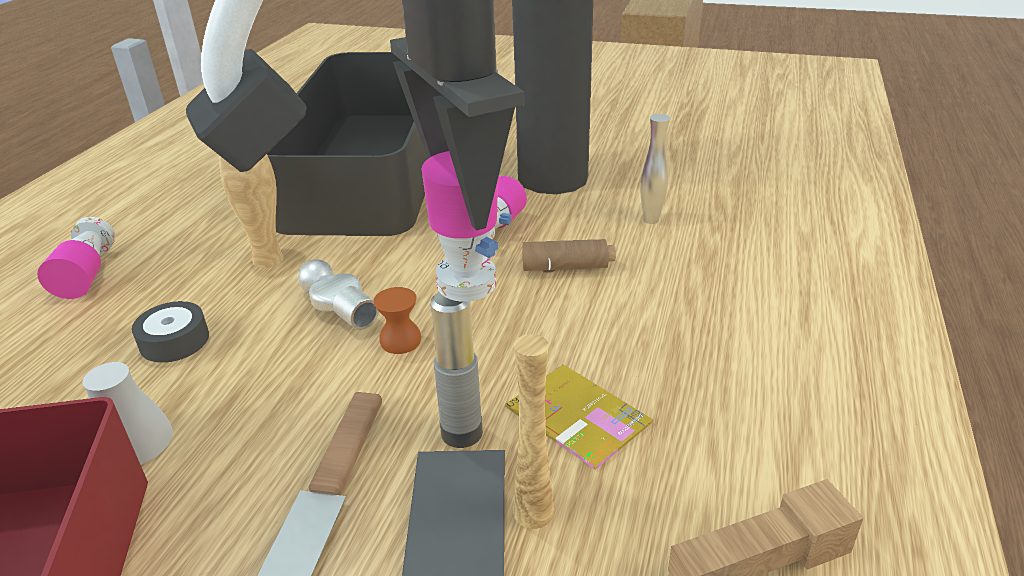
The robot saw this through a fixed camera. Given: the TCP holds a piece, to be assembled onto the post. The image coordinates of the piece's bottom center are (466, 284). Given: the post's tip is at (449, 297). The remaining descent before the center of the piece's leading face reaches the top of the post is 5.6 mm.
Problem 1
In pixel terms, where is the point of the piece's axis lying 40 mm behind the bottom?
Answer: (462, 212)
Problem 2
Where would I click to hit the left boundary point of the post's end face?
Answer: (434, 298)
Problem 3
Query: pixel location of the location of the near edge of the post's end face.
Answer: (450, 306)
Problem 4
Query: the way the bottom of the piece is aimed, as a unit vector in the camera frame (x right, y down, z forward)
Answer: [0.01, 0.80, 0.59]
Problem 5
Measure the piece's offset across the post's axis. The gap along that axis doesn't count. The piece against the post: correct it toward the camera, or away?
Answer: toward the camera
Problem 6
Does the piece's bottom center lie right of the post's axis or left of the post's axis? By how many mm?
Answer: right, 8.4 mm
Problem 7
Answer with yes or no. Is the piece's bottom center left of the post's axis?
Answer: no
